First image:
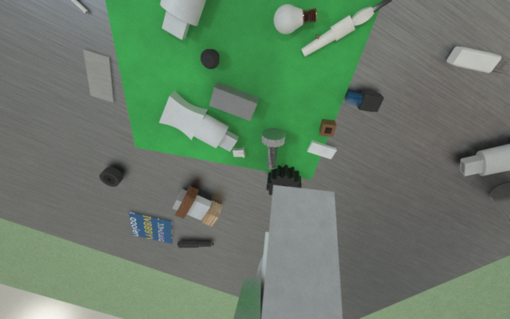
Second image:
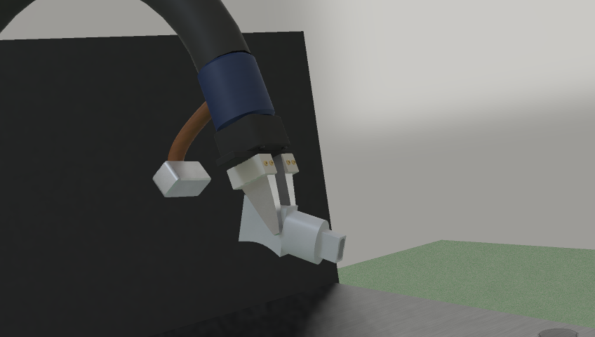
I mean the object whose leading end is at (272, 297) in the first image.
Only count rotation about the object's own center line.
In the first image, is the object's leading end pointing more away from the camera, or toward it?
Away

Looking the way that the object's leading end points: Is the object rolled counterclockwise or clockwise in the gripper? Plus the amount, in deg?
Clockwise, 5°
